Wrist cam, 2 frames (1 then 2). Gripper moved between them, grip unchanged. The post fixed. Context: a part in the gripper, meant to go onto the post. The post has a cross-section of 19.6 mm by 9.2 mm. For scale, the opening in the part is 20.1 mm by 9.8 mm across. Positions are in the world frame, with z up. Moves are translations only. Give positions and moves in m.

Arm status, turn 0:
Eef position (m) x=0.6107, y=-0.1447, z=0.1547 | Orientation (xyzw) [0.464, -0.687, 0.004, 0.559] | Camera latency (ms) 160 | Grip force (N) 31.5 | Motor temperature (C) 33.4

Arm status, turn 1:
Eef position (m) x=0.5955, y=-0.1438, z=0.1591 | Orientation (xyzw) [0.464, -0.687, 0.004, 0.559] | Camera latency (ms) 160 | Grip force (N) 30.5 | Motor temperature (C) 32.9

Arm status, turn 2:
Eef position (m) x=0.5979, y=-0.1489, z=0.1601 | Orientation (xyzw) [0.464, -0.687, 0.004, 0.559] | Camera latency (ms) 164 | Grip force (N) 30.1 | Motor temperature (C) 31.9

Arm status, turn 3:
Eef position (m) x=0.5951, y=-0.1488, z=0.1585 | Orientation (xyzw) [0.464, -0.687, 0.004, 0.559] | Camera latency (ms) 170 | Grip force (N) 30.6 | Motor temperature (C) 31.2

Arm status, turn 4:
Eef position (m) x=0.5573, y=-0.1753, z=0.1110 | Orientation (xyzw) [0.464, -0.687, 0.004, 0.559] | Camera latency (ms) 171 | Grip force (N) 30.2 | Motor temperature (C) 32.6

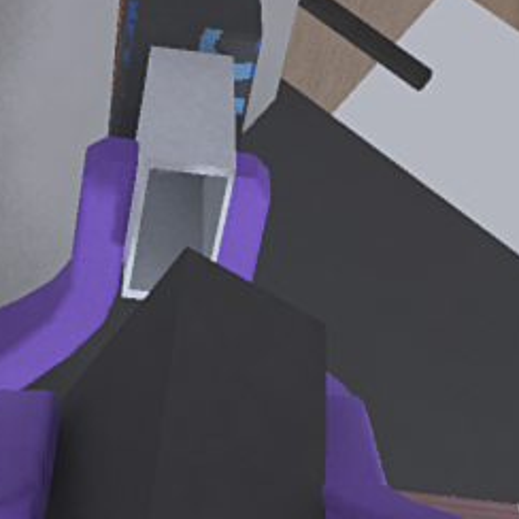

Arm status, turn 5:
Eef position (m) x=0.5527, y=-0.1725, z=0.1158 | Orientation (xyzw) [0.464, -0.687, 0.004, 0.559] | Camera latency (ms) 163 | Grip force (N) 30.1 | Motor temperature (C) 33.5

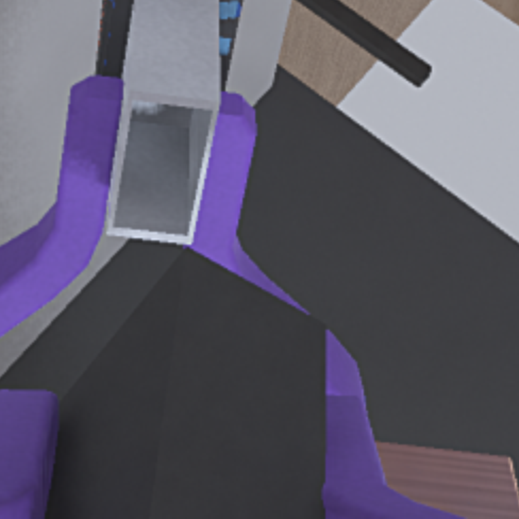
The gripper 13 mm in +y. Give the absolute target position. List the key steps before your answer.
Now at x=0.5527, y=-0.1725, z=0.1158
Move by x=0.0000, y=0.0130, z=0.0000
x: 0.5527 + 0.0000 = 0.5527
y: -0.1725 + 0.0130 = -0.1595
z: 0.1158 + 0.0000 = 0.1158
Final answer: x=0.5527, y=-0.1595, z=0.1158
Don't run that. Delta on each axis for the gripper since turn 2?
x=-0.0452, y=-0.0236, z=-0.0443
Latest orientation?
[0.464, -0.687, 0.004, 0.559]
